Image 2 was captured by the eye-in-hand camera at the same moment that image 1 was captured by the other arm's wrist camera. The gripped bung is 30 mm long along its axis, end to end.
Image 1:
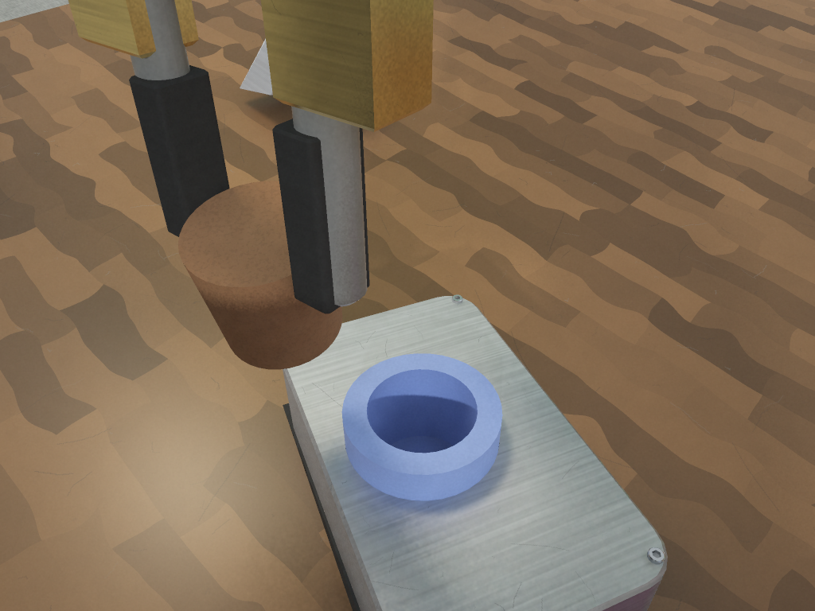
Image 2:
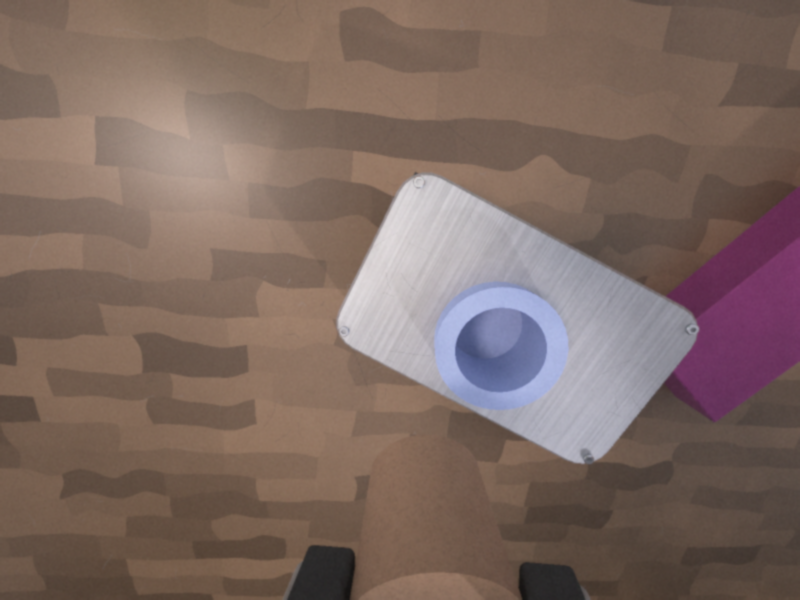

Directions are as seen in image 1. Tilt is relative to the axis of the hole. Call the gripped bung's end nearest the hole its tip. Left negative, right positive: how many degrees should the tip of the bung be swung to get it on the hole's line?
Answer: -4°
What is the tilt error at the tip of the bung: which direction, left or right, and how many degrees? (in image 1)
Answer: Right, 4°
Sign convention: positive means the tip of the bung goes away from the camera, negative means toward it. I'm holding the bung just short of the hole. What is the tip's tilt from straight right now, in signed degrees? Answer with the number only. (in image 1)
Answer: 10
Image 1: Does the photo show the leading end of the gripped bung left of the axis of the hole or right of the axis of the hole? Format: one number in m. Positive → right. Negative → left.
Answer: -0.0335
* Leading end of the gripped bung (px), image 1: (284, 321)
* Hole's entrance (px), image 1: (422, 408)
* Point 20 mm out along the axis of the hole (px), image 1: (422, 355)
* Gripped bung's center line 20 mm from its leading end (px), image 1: (266, 264)
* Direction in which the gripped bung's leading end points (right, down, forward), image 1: [0.06, 0.64, 0.76]
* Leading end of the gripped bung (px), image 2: (424, 475)
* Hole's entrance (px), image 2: (500, 351)
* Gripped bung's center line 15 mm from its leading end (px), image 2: (429, 535)
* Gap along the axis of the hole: 0.0333 m
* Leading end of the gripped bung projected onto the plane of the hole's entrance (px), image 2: (425, 407)
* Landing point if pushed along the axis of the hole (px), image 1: (300, 413)
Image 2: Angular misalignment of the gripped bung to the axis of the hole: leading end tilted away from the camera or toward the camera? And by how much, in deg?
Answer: 11° toward
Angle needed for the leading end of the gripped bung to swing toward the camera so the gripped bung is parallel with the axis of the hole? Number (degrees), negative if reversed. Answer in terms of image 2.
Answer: -11
